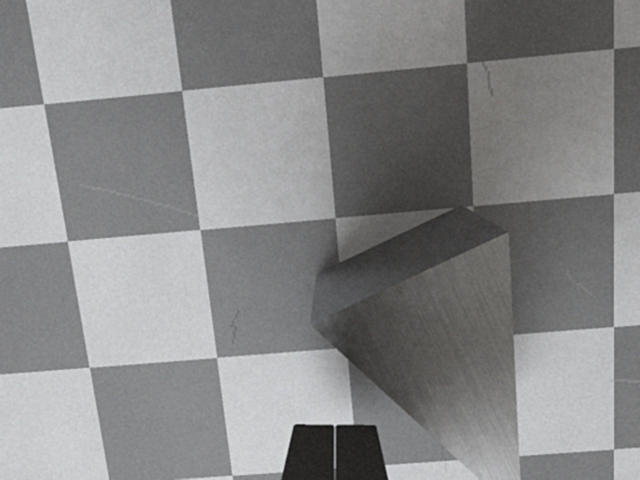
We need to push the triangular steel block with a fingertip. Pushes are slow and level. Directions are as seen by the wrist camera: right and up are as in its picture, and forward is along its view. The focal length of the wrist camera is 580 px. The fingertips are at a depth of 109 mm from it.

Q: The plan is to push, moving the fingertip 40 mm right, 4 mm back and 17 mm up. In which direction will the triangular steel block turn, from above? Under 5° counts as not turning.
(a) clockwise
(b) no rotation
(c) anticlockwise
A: c

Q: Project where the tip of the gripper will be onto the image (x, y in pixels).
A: [555, 391]

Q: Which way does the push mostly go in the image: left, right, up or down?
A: right

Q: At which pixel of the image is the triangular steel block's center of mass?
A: [430, 328]
